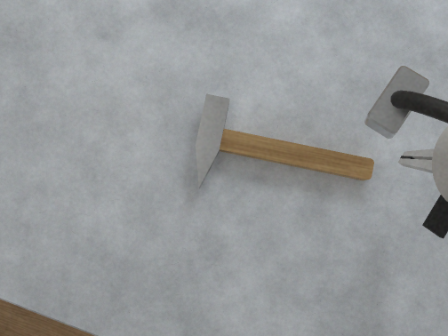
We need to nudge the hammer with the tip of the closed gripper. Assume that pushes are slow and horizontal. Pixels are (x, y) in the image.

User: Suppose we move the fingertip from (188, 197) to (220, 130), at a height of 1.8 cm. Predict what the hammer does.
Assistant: It slides, and turns counterclockwise by about 25° (seen from above).
